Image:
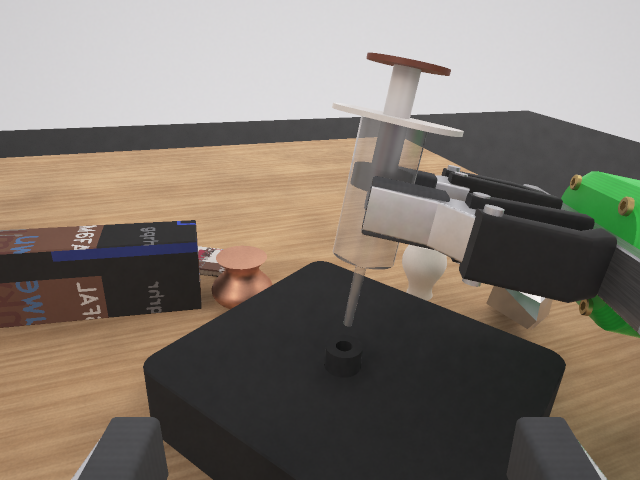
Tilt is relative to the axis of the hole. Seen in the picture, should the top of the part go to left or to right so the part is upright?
left
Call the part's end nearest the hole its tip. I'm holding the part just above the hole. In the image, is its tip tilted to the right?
No
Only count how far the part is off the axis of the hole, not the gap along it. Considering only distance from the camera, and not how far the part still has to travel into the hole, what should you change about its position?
Move it closer to the camera
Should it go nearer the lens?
Yes
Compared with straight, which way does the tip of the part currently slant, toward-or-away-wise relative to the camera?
Toward the camera
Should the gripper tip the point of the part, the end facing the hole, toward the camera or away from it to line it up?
Away from it
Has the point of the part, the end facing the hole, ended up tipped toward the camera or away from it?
Toward the camera
